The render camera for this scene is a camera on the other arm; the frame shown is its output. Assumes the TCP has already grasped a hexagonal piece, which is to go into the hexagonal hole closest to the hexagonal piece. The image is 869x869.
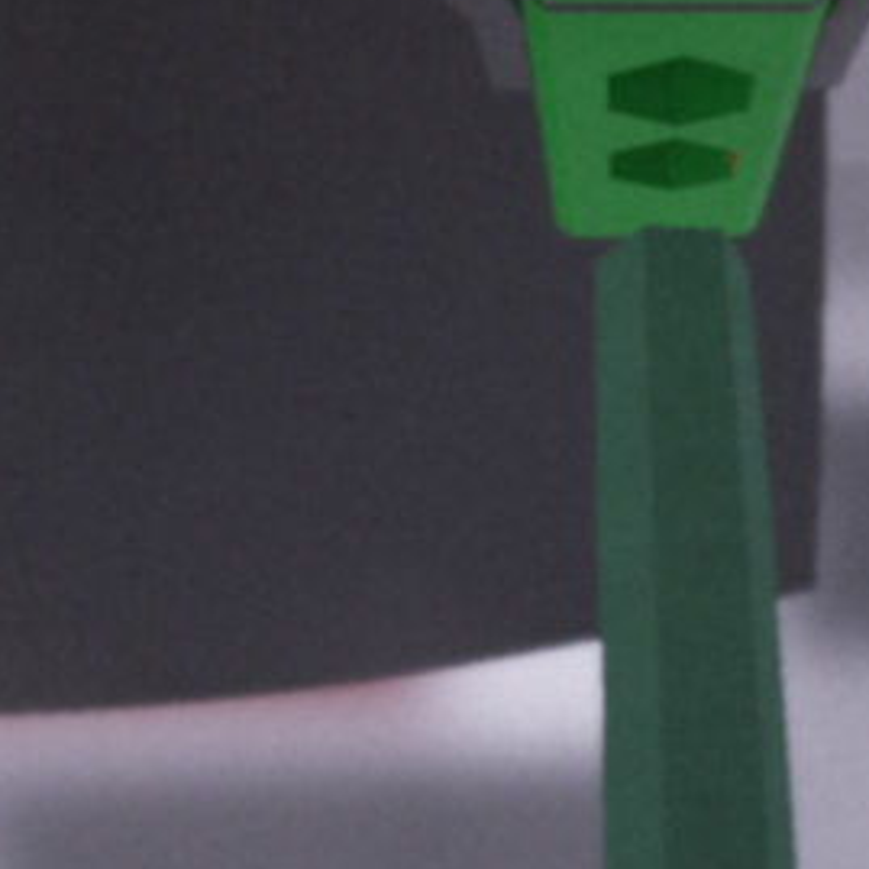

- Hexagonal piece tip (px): [672, 264]
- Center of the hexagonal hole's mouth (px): [680, 93]
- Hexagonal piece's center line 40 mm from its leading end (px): [695, 733]
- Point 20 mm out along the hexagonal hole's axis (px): [684, 311]
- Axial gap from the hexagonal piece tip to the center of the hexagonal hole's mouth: 15.4 mm
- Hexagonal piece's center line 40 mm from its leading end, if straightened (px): [676, 739]
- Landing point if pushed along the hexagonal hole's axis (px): [669, 100]
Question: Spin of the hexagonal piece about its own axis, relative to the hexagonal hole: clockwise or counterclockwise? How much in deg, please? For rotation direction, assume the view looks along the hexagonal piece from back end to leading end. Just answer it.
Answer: Counterclockwise, 23°
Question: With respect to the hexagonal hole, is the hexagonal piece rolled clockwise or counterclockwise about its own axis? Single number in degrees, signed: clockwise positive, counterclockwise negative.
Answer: -23
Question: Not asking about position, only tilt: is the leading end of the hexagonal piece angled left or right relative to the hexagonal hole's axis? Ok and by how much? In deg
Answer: Left, 2°
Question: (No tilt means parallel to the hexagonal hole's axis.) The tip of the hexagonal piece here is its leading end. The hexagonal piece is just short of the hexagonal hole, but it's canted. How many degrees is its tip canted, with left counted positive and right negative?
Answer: +2°
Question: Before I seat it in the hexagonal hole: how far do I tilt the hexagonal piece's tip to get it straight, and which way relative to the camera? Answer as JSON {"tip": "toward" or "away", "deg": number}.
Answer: {"tip": "toward", "deg": 17}
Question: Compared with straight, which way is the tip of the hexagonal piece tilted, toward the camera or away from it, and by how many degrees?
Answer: Away from the camera, 17°
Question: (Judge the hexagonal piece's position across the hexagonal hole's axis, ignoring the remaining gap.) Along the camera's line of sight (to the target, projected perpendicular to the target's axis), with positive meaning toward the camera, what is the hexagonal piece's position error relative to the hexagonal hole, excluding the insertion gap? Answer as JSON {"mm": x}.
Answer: {"mm": -1.5}
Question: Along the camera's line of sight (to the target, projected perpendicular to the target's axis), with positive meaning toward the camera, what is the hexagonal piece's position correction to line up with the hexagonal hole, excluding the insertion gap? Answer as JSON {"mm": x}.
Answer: {"mm": 1.5}
